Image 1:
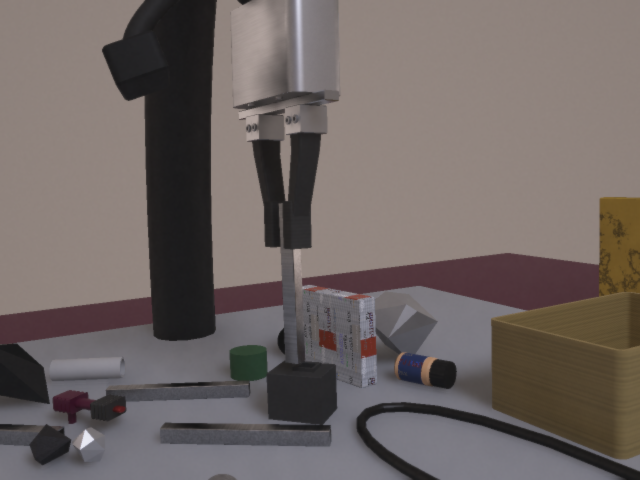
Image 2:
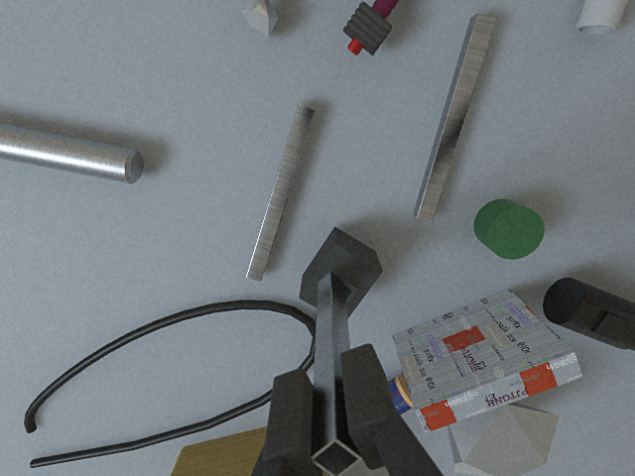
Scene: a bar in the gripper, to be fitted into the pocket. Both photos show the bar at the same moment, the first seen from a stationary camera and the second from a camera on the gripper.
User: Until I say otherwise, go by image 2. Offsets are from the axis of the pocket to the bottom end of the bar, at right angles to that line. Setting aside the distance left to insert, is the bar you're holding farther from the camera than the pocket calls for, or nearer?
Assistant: Nearer
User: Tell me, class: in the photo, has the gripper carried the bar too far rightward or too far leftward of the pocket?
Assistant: It has carried it too far leftward.
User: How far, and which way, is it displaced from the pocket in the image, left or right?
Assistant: 5 mm left
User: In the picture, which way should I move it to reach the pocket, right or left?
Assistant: right
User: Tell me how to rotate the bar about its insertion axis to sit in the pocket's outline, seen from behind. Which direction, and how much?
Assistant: Counterclockwise, 11.1 degrees
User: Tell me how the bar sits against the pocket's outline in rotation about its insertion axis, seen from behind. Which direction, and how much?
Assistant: Clockwise, 11.1 degrees
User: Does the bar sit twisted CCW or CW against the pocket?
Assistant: It sits twisted 11.1° CW.
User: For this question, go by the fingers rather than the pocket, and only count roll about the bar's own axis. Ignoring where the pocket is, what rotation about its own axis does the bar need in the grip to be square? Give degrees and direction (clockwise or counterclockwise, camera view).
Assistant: 24.1° clockwise
